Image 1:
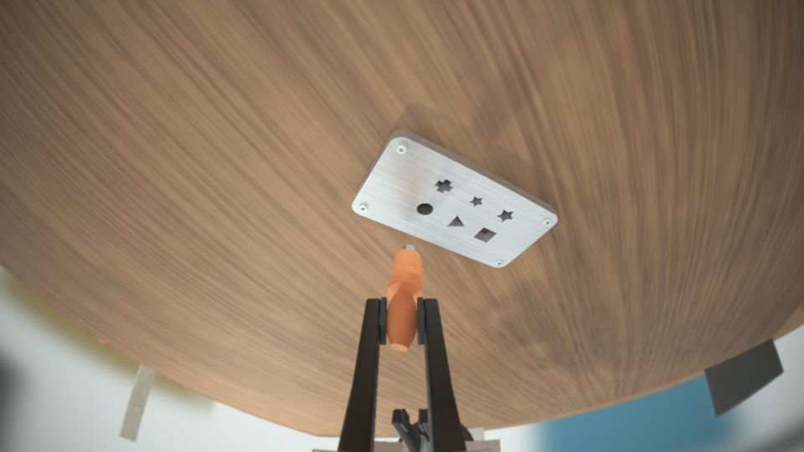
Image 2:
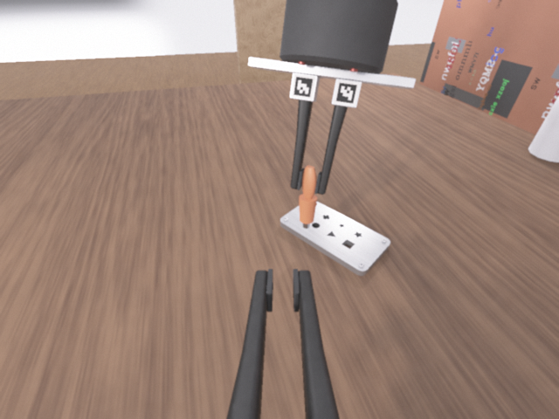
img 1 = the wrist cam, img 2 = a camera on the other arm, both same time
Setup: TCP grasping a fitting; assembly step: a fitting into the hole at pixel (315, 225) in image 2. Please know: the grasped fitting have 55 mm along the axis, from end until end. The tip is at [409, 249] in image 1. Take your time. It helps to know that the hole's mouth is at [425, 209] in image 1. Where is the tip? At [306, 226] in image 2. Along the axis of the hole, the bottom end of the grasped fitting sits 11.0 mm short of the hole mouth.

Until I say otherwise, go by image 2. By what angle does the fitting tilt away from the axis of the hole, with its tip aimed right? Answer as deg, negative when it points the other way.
1
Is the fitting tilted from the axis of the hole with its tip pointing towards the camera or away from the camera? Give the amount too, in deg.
towards, 10°
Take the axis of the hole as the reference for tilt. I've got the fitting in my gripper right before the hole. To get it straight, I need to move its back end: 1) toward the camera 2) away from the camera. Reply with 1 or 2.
1
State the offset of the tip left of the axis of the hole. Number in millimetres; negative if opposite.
8.6
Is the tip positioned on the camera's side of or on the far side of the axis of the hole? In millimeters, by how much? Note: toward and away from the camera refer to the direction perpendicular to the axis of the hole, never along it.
camera's side, 15.6 mm
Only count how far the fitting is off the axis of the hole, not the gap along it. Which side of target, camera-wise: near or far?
Near.
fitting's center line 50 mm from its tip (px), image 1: [400, 335]
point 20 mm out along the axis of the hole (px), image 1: [424, 242]
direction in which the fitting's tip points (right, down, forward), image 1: [0.08, -0.61, 0.79]
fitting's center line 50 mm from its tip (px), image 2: [309, 173]
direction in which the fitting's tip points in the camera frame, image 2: [-0.02, 0.87, 0.48]
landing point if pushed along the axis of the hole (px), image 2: [305, 235]
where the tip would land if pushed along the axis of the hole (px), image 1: [409, 232]
